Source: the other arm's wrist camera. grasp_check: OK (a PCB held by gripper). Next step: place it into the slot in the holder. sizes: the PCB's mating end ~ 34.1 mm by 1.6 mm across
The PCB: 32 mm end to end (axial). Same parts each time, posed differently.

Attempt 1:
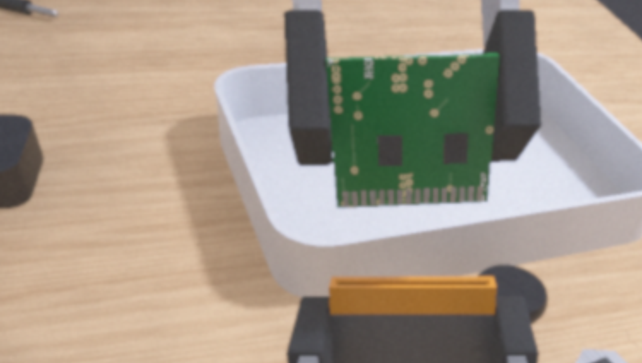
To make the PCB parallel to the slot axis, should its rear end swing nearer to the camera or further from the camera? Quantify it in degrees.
Further, 9°
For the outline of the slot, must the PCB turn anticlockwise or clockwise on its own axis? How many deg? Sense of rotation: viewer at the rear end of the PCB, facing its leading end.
Clockwise, 5°
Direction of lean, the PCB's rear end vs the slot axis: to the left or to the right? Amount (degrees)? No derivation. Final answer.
0°
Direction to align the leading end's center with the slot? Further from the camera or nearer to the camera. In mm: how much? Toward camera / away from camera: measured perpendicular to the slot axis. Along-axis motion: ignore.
Nearer, 2.5 mm

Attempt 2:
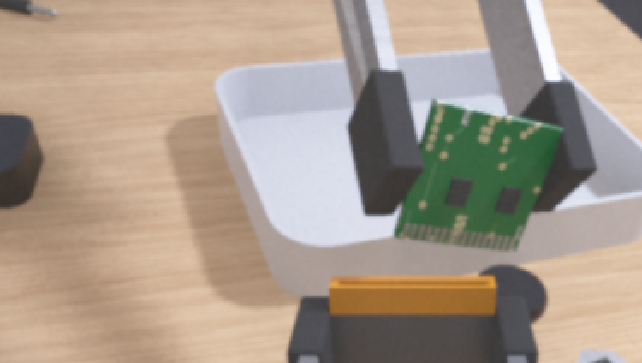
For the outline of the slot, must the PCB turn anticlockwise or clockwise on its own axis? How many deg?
Clockwise, 23°
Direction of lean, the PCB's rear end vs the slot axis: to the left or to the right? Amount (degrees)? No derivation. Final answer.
Right, 16°
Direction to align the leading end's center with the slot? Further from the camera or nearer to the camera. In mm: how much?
Nearer, 9.9 mm

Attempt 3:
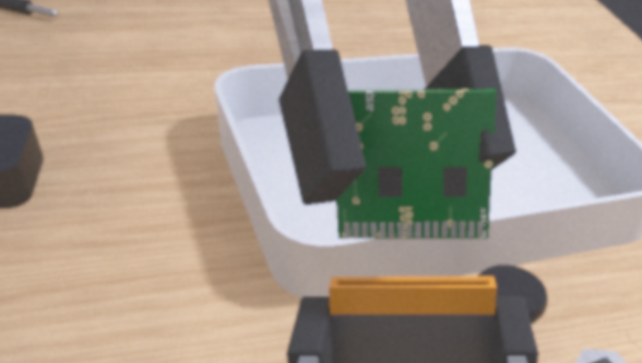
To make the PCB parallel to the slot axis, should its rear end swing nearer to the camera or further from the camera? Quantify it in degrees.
0°
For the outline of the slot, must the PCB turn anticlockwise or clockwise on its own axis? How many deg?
0°
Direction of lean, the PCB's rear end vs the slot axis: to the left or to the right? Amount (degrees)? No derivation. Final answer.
0°
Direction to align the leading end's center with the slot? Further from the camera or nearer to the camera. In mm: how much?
0.0 mm

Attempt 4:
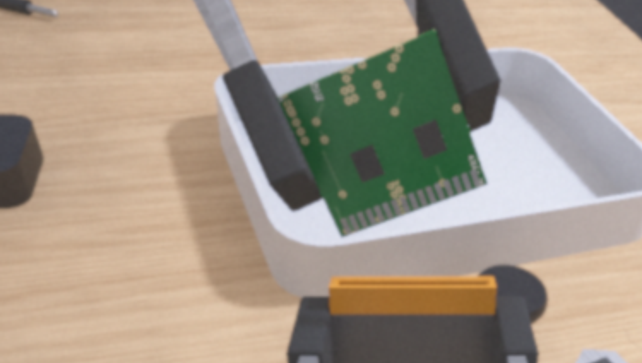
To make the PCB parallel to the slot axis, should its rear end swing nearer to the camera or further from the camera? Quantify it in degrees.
Nearer, 1°
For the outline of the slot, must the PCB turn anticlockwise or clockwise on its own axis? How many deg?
Anticlockwise, 4°
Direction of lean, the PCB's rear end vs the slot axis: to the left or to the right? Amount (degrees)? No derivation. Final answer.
Left, 22°
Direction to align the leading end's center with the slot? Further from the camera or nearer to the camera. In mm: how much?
Further, 4.0 mm

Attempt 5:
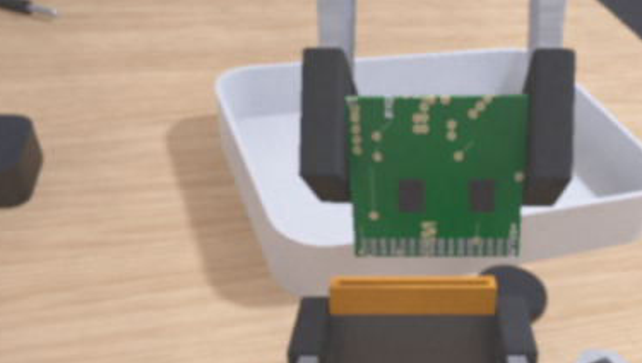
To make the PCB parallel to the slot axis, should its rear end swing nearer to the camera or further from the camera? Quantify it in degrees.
0°
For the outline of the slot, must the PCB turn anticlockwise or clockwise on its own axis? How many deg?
Anticlockwise, 3°
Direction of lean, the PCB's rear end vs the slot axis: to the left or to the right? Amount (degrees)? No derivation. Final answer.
Left, 1°
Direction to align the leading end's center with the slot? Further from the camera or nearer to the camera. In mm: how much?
Further, 13.8 mm
